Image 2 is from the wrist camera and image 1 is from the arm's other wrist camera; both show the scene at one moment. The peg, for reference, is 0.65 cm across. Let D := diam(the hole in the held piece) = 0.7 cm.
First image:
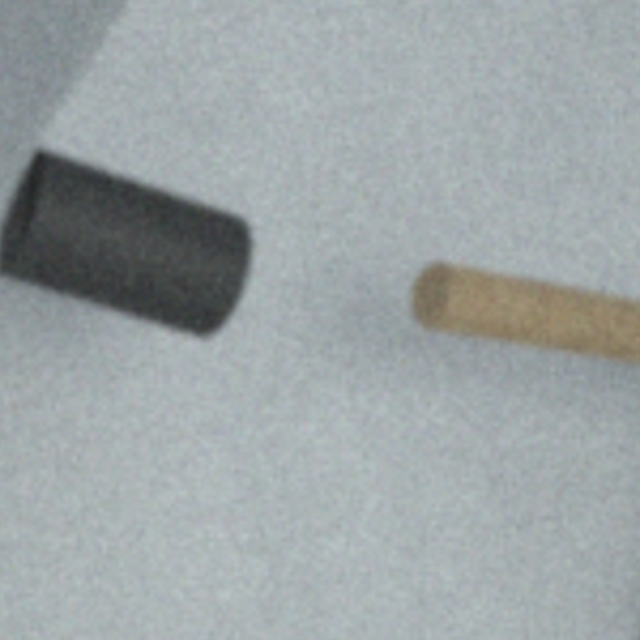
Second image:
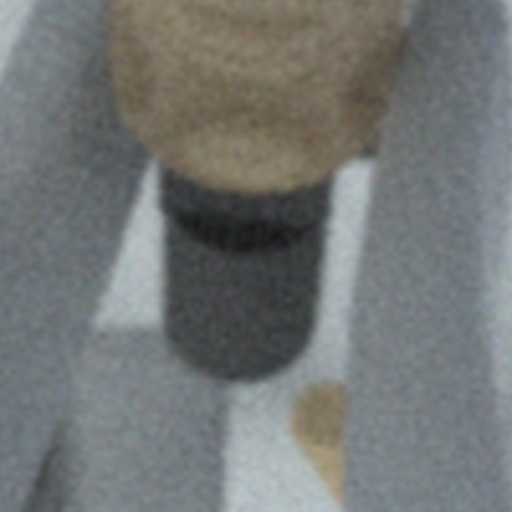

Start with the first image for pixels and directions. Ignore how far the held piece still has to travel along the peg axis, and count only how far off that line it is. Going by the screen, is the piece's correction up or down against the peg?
The correction is up on the screen.
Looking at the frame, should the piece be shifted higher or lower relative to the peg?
Higher
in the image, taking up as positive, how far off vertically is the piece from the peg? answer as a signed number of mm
-1.8 mm
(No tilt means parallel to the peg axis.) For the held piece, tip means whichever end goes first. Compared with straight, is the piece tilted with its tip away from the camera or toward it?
It's tilted with its tip toward the camera.
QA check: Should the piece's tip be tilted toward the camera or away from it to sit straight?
The tip should be tilted 13.0° away from the camera.
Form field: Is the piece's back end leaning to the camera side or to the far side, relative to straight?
The back end leans 13.0° to the far side.
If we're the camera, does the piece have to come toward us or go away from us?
away from us
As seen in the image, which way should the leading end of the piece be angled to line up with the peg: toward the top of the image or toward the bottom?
top
